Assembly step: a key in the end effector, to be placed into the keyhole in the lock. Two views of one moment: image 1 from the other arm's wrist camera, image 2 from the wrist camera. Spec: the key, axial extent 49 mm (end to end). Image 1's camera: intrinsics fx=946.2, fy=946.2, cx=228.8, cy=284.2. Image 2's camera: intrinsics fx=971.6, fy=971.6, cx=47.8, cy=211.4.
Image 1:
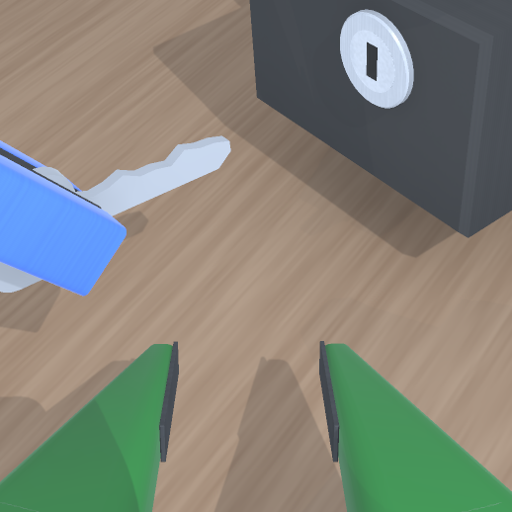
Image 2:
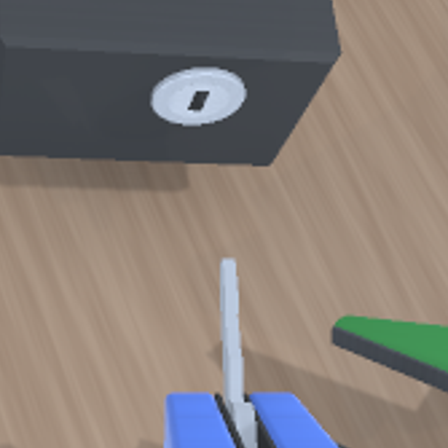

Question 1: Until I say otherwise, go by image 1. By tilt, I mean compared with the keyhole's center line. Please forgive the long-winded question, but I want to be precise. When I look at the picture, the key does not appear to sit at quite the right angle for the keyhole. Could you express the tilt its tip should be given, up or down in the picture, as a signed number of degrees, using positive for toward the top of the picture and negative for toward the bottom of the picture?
+3.3°

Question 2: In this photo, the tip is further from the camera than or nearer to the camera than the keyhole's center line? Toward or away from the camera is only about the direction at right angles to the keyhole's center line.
Nearer

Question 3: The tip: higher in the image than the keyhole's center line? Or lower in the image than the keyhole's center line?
Lower

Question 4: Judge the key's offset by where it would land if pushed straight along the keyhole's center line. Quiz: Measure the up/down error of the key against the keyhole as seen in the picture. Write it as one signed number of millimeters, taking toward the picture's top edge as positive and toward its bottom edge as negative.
-1 mm

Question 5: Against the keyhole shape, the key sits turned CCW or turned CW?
CCW

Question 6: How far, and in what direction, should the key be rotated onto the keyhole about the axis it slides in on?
6.1 degrees clockwise

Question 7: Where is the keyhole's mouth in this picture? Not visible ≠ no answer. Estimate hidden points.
[371, 61]

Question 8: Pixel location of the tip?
[226, 143]

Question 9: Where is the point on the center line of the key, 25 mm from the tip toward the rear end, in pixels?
[104, 196]

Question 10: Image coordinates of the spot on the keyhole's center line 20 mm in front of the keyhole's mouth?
[293, 101]

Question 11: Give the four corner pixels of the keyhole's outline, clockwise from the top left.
[366, 41], [377, 47], [376, 81], [366, 75]

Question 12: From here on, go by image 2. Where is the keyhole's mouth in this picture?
[198, 101]

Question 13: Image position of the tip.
[227, 261]

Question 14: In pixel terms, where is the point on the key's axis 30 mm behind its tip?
[235, 408]

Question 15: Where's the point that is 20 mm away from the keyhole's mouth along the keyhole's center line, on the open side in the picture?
[206, 182]

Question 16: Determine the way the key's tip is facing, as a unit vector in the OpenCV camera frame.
[0.04, -0.88, 0.47]

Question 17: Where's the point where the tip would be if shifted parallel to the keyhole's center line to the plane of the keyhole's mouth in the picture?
[210, 100]

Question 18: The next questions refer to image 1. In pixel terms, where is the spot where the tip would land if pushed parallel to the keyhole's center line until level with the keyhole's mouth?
[380, 64]

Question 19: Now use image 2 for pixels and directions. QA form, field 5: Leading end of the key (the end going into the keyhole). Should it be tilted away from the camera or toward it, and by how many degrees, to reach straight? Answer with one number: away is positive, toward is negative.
-2.3°

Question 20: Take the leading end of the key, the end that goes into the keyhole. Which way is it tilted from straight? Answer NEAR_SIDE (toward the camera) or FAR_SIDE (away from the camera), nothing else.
FAR_SIDE
